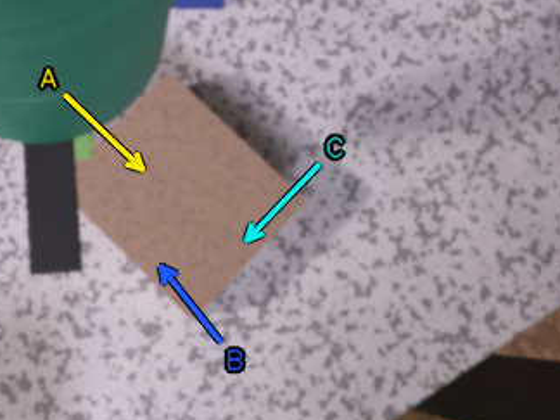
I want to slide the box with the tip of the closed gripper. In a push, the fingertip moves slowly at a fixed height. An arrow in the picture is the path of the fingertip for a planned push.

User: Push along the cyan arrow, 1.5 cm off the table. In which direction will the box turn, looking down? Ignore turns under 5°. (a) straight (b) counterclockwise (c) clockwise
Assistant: c
